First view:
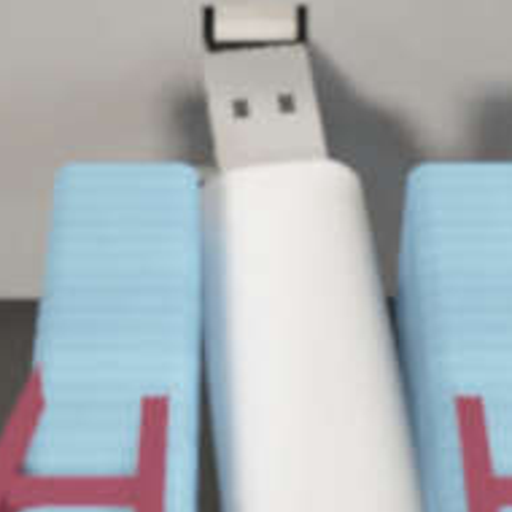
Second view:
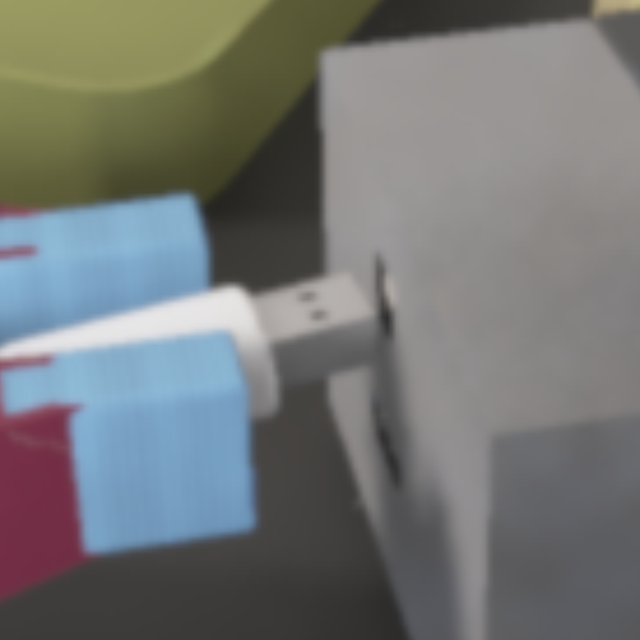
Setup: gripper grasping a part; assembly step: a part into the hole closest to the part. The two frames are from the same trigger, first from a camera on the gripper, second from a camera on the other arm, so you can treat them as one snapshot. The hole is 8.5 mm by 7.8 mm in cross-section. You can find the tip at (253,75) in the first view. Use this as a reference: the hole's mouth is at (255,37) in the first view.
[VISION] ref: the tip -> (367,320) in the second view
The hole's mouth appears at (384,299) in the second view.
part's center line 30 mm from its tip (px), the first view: (312,441)
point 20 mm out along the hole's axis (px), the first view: (256,253)
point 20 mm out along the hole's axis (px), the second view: (194,325)
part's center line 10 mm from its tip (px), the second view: (276,344)
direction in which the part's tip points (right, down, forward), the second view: [0.95, -0.24, 0.20]
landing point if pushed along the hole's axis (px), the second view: (384,318)
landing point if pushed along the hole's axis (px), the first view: (253,57)
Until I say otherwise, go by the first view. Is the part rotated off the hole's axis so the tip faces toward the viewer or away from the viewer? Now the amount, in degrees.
toward, 3°
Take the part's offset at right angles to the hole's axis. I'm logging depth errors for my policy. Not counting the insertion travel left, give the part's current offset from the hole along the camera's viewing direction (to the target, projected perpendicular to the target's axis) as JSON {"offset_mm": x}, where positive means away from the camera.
{"offset_mm": 2.4}
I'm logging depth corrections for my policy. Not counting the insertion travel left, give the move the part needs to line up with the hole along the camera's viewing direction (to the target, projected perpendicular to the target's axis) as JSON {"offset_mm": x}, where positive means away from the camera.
{"offset_mm": -2.4}
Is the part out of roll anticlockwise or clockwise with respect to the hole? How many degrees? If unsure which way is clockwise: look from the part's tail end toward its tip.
0°
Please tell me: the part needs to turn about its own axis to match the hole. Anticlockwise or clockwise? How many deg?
0°
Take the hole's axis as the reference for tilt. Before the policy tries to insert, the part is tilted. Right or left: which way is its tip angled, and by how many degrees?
Left, 7 degrees
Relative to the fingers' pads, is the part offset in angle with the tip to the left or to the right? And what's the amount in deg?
left, 7°
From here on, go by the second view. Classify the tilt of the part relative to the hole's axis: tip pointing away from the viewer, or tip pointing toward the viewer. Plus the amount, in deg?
away, 4°
